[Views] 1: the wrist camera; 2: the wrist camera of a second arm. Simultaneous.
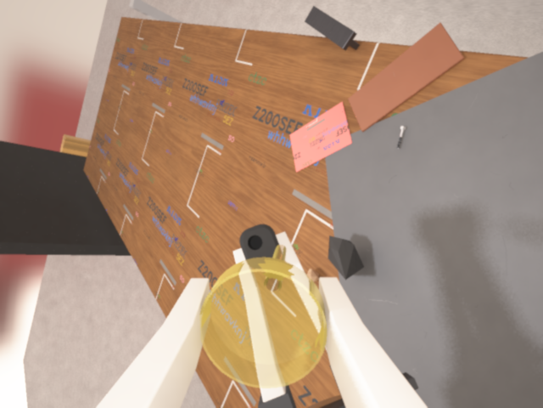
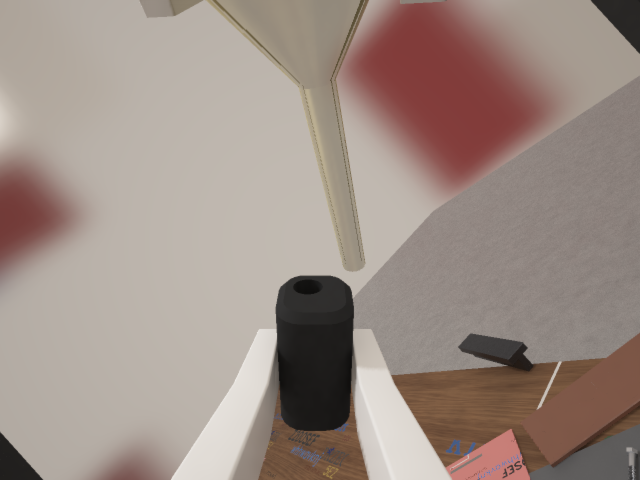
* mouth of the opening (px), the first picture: (255, 242)
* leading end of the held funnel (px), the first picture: (281, 249)
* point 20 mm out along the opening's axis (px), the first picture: (253, 242)
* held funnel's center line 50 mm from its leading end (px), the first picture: (271, 291)
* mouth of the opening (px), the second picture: (307, 286)
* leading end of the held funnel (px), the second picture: (354, 264)
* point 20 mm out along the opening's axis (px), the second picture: (307, 218)
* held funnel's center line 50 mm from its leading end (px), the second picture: (309, 44)
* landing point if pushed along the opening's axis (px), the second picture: (352, 302)
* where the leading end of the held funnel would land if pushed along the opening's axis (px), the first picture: (280, 249)

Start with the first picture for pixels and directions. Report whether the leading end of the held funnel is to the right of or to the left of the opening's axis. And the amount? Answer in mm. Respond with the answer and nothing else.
right, 14 mm

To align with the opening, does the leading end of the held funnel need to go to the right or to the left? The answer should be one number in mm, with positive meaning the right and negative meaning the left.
-14

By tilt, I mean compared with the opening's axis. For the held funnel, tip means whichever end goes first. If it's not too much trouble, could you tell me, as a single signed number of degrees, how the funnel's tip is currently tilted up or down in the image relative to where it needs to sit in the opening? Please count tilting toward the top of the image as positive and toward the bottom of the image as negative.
+16°

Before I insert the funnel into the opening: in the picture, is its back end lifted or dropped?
Dropped

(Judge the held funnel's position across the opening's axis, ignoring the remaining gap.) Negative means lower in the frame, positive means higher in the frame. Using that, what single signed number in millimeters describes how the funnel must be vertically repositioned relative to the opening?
+4 mm

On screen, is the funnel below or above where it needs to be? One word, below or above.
below

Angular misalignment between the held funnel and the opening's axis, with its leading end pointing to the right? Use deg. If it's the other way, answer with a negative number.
+6

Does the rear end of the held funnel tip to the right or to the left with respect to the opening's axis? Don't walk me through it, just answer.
left

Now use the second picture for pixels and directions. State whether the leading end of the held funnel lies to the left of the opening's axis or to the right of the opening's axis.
right
